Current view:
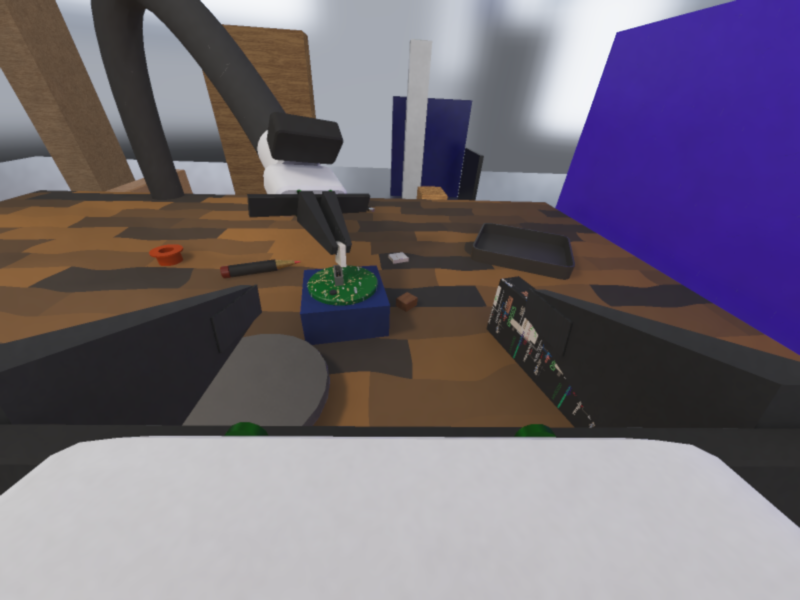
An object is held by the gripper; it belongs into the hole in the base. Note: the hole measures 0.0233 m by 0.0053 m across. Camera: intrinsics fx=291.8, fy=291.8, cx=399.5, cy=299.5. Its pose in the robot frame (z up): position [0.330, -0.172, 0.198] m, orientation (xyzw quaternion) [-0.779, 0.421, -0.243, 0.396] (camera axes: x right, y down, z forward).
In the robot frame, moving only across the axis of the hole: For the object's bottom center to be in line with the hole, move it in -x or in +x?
-x

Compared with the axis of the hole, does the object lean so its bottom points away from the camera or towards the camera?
Towards

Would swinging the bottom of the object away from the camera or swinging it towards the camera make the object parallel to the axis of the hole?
Away

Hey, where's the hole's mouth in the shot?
(338, 270)

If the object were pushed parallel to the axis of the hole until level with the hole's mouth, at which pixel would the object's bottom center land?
(341, 268)

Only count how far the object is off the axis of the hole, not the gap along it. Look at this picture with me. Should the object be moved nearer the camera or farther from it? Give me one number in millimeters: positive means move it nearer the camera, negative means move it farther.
+3.7 mm

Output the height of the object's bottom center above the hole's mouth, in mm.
5.1 mm

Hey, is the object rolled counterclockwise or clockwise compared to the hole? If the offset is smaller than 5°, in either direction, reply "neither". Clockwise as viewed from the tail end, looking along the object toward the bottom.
Counterclockwise

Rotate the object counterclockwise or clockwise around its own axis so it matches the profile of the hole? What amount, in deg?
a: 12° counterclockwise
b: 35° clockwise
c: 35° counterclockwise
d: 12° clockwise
d

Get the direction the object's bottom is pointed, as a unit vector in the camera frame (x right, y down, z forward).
[-0.01, 0.93, 0.36]

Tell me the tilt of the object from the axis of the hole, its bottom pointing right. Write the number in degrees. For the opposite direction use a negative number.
-1

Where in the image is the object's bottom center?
(340, 264)

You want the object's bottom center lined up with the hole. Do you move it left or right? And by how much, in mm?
Left, 3.3 mm

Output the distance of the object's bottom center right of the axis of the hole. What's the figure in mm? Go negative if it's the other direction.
3.3

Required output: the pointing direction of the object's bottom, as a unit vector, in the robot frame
[-0.18, -0.15, -0.97]

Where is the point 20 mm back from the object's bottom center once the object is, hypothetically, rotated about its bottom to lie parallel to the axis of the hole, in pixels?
(339, 245)

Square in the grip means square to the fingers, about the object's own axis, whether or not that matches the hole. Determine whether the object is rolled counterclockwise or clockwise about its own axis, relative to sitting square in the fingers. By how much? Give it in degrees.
Clockwise, 11°

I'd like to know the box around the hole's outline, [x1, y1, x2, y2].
[334, 265, 341, 276]

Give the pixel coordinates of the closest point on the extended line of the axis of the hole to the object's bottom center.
(337, 266)

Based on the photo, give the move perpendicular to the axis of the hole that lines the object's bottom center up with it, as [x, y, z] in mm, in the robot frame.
[-5.0, -0.1, 0.0]

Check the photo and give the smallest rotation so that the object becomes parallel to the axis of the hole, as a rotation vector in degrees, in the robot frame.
[9, -10, 0]

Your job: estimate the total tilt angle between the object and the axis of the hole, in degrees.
14°
